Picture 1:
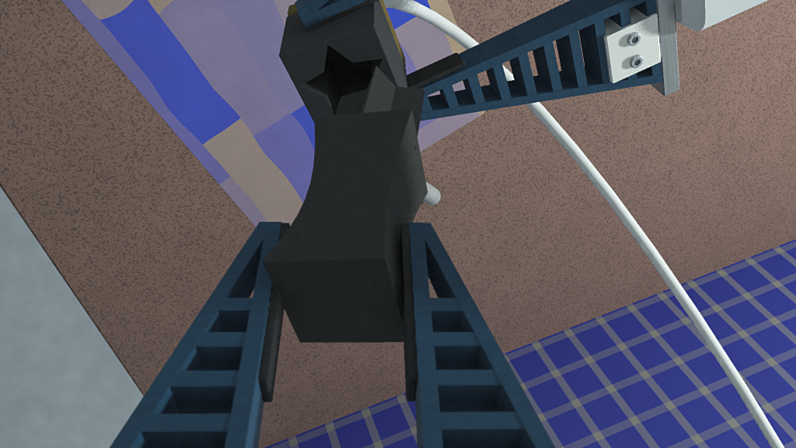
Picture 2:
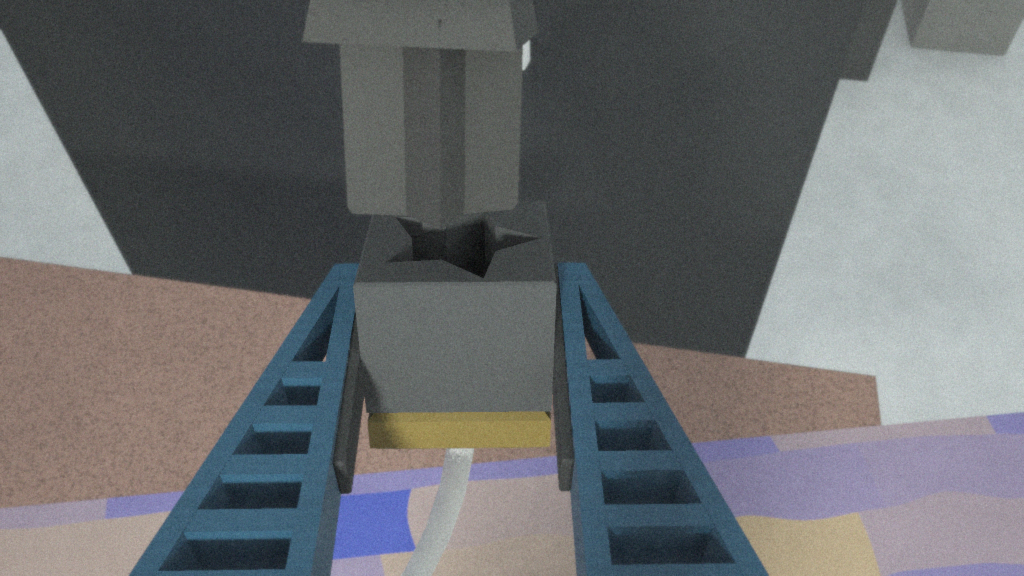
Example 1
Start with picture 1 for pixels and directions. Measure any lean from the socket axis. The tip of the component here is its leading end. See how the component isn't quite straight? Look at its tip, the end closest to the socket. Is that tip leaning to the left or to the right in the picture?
Right
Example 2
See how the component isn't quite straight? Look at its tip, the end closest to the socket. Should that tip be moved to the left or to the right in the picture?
Left
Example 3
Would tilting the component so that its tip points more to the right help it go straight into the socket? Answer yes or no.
no
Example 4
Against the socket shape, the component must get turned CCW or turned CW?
CCW
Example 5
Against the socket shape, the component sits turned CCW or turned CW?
CW
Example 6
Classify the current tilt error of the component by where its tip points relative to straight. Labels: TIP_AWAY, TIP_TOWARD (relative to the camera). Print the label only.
TIP_TOWARD
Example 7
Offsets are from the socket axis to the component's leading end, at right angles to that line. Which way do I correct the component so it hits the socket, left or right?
left
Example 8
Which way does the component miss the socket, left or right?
right
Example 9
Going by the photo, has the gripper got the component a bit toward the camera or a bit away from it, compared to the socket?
A bit toward the camera, 1 mm.
